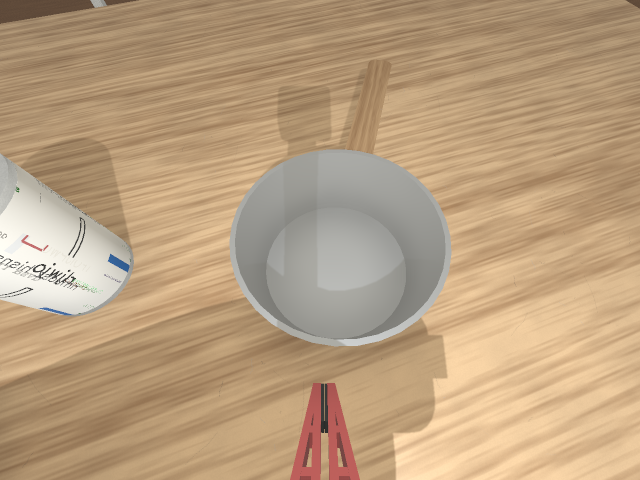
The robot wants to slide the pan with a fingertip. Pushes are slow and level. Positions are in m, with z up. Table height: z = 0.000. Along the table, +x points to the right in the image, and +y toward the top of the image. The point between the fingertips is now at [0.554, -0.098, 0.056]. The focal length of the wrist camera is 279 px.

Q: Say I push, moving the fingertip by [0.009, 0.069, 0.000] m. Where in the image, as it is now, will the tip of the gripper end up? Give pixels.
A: [337, 266]

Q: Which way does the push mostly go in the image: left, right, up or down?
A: up

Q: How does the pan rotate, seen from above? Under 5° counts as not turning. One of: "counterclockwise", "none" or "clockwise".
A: none
